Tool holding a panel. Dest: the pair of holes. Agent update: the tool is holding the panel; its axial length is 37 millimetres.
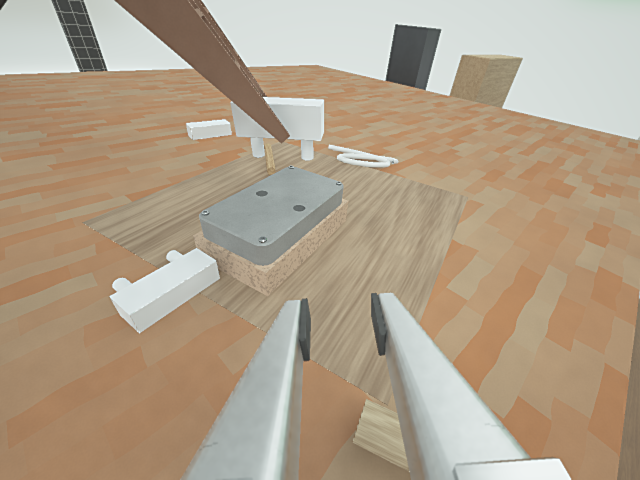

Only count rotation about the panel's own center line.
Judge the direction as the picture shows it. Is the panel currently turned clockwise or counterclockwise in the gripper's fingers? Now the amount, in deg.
clockwise, 21°
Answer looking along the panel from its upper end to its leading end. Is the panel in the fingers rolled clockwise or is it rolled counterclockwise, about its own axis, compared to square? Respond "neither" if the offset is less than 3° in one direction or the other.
clockwise
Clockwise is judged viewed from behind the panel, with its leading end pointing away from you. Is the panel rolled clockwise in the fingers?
yes
